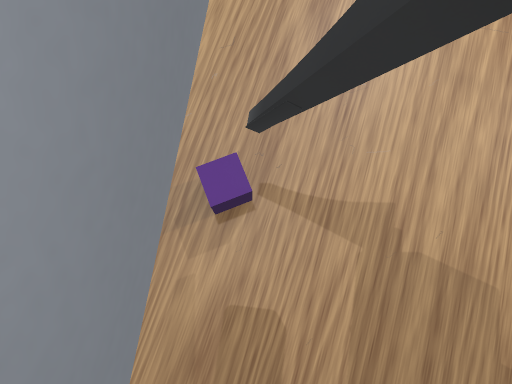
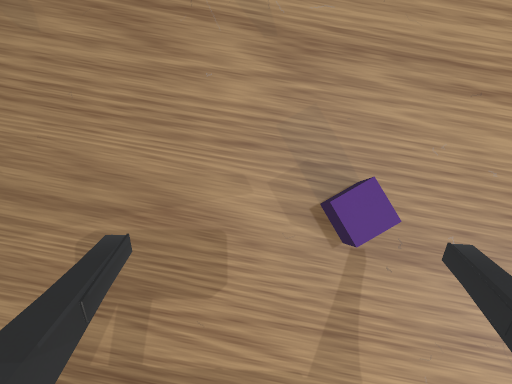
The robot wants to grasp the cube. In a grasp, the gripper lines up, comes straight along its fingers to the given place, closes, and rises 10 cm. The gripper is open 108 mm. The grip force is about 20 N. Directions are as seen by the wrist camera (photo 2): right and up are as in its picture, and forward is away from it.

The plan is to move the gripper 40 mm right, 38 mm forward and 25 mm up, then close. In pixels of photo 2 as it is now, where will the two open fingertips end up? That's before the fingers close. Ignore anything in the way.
(248, 176) and (481, 182)

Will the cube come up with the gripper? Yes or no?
No

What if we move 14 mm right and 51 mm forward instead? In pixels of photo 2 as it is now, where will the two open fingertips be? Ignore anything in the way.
(199, 226) and (411, 232)

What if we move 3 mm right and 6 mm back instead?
(130, 245) and (464, 254)
